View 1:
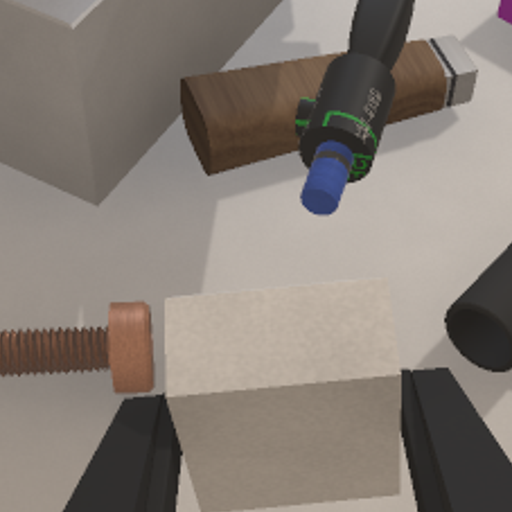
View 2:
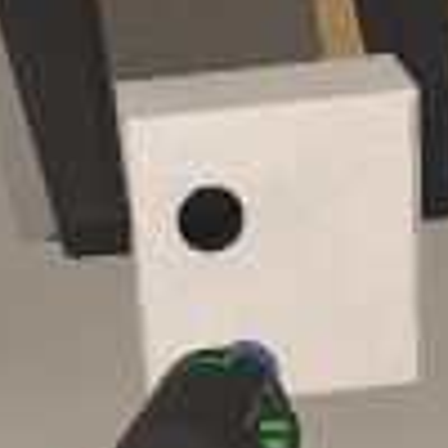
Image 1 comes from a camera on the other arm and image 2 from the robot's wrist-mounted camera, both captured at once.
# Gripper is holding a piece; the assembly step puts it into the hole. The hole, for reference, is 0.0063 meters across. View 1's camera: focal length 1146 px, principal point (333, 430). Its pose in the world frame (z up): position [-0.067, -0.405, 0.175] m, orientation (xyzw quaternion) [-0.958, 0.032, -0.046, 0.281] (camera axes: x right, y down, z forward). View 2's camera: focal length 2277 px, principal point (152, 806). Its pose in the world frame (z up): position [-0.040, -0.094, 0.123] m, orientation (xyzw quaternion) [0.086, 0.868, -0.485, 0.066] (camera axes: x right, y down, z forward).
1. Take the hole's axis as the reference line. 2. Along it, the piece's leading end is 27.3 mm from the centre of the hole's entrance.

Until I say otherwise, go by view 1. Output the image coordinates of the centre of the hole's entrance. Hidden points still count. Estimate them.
(332, 324)
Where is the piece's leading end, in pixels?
(318, 202)
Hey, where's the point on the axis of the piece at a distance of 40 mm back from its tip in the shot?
(378, 29)
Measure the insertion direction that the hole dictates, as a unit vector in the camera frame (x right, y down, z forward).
[0.09, 0.84, -0.53]
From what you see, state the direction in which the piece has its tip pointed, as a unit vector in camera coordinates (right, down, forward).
[-0.25, 0.83, -0.51]
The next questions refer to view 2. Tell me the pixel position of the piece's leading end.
(247, 371)
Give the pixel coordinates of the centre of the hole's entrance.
(210, 219)
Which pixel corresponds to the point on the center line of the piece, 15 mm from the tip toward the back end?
(208, 437)
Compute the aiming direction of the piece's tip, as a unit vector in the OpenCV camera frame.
[0.25, -0.52, 0.82]
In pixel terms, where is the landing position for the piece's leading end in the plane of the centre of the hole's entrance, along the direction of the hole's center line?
(214, 276)
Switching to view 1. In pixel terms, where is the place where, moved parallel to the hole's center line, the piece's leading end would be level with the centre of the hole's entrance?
(334, 349)
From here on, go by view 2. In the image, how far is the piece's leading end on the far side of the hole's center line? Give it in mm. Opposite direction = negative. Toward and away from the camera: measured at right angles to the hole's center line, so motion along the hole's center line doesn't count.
+5
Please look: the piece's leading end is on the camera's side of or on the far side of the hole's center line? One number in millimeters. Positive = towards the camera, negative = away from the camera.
-5
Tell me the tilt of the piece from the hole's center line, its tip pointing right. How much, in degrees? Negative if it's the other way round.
+19
